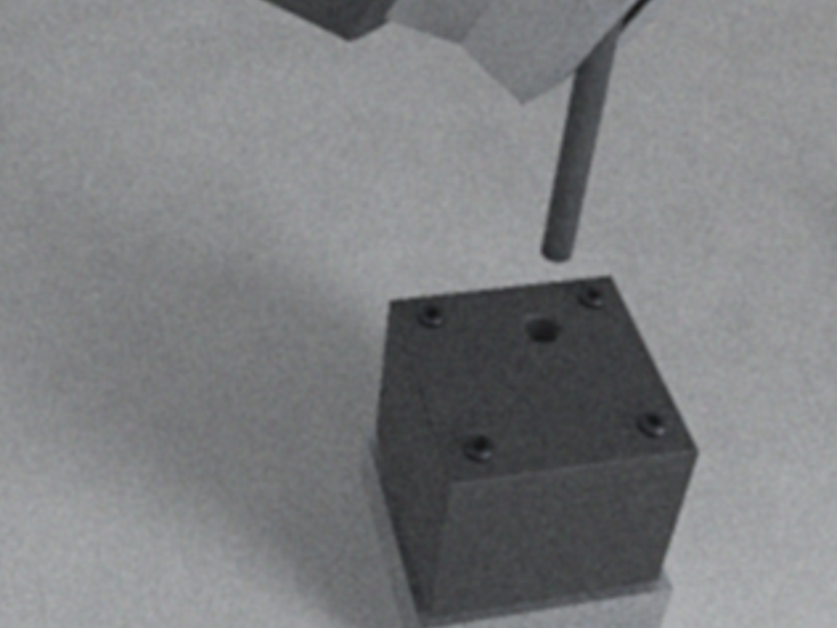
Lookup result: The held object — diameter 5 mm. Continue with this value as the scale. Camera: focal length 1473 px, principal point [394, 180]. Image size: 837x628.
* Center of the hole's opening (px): [542, 328]
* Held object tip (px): [556, 252]
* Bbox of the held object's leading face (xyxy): [539, 241, 572, 263]
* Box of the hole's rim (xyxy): [524, 315, 559, 341]
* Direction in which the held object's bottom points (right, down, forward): [-0.08, 0.77, 0.64]
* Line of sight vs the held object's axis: 49 degrees
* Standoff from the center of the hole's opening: 14.6 mm
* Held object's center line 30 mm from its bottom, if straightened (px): [587, 93]
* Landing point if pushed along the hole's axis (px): [542, 320]
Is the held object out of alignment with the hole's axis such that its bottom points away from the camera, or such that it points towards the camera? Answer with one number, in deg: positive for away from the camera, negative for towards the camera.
0
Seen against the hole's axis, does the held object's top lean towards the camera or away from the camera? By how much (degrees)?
0 degrees
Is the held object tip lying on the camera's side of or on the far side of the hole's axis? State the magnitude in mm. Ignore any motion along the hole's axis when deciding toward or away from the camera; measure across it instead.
Far side, 1.8 mm
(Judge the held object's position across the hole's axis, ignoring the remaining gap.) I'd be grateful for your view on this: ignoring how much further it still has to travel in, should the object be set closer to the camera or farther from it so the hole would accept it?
closer
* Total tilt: 0 degrees
